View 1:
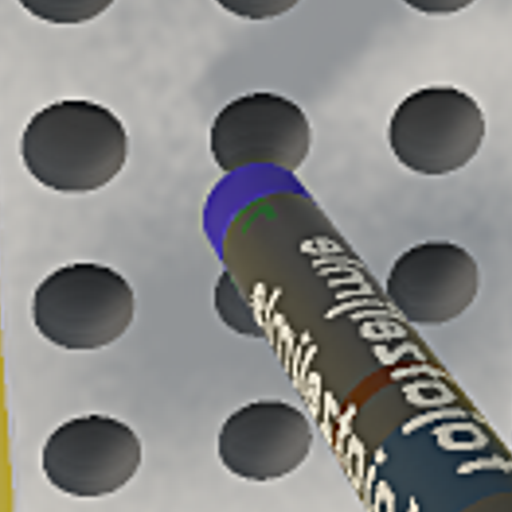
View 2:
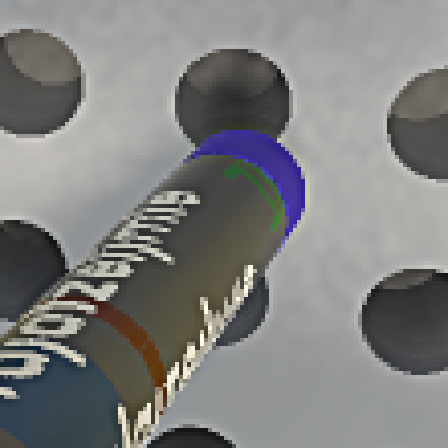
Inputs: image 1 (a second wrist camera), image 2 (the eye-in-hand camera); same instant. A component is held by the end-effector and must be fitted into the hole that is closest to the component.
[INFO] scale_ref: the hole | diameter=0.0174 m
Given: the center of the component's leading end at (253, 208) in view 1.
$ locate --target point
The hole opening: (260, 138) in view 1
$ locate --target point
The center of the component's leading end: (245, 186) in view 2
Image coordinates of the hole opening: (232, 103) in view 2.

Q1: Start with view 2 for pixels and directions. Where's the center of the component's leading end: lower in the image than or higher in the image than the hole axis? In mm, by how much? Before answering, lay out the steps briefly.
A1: Leading end at (245, 186), hole at (232, 103)
Gap along the axis ≈ 32.9 mm
Pushed straight in, it lands at (242, 122)
Its miss has a component of 18.5 px toward the bottom of the picture
Scale that way ≈ 6.36 px/mm
Offset = 18.5 / 6.36 = 2.9 mm
=> 2.9 mm lower
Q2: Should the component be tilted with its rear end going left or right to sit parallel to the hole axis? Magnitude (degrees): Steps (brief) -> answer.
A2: Leading end at (245, 186)
50 mm back along its center line: (127, 324)
If it were straight, that would be at (253, 334)
The difference has a component of 126.5 px left
At about 10.07 px/mm, that's 126.5 / 10.07 = 12.6 mm
Its rear end leans asin(12.6 / 50) = 15° that way, so its leading end points right
=> 15 degrees right
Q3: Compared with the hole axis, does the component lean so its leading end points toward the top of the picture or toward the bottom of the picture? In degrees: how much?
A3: 1 degree up
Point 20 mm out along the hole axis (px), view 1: (263, 188)
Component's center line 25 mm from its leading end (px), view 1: (301, 279)
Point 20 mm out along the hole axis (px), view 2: (233, 138)
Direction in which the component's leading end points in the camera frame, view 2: [0.45, -0.22, 0.86]
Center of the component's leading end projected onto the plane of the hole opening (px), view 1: (250, 124)
